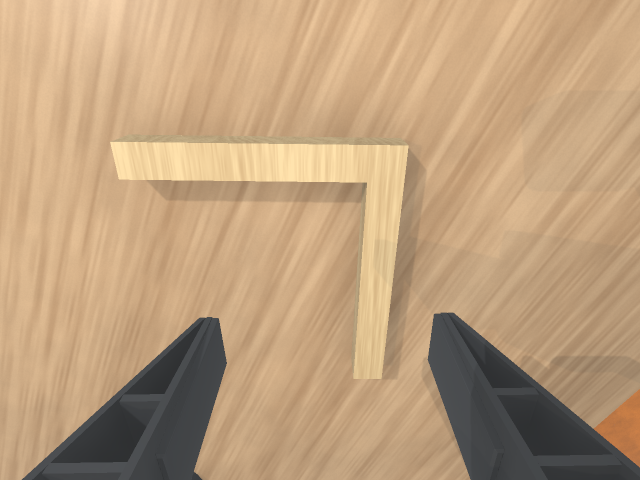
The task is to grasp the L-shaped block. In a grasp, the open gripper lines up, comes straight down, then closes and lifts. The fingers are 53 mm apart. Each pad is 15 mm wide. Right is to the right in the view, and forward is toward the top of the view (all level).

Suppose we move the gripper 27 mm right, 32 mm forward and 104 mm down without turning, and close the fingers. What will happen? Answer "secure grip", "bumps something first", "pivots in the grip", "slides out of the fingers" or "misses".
bumps something first

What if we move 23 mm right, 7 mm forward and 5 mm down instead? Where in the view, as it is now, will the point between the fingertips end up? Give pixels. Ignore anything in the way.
(414, 305)

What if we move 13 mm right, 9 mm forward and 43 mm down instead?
(362, 235)

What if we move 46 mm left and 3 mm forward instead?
(142, 328)

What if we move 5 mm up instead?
(326, 354)
